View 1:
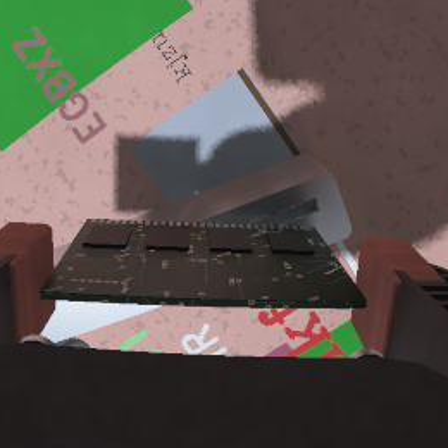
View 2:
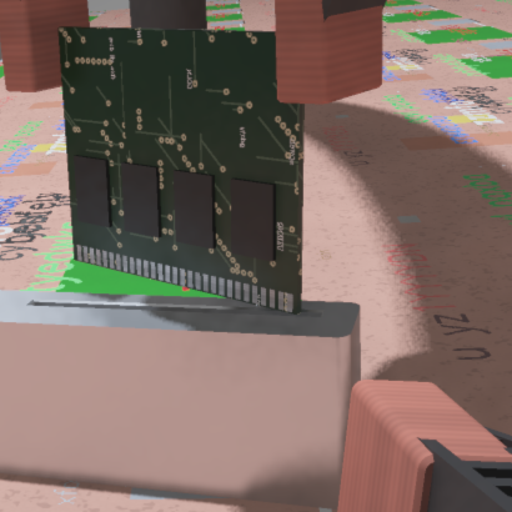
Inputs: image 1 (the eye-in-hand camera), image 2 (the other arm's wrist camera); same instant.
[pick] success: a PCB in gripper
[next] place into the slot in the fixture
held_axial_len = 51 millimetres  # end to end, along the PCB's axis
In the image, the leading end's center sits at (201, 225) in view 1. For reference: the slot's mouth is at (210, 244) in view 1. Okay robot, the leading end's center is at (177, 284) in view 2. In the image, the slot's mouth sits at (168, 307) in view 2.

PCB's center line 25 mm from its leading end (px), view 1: (202, 256)
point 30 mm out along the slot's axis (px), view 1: (209, 286)
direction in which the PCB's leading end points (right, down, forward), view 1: [-0.05, -0.23, 0.97]
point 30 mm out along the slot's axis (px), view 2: (158, 161)
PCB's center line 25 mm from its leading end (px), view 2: (173, 165)
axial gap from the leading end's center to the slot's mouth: 2.7 mm
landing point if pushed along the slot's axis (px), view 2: (177, 296)
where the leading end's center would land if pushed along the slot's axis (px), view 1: (201, 222)
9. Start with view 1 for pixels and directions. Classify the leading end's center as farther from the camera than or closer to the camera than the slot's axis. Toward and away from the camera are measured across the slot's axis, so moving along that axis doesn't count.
closer
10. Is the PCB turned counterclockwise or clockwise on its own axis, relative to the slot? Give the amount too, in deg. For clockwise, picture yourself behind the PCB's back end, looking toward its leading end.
23.9° clockwise
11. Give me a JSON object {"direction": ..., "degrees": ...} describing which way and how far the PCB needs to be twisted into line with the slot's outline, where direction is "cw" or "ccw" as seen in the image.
{"direction": "ccw", "degrees": 23.9}
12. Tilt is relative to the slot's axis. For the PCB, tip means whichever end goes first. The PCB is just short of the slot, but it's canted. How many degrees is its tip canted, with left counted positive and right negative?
+1.9°
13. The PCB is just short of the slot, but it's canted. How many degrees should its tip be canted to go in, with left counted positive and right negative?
-1.9°
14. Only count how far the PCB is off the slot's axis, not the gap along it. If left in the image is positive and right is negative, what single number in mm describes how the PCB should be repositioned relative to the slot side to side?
-2.6 mm
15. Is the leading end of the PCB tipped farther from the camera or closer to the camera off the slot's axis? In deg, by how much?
0.6° farther
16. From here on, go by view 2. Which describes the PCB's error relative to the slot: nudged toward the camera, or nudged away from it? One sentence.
It's nudged away from the camera.
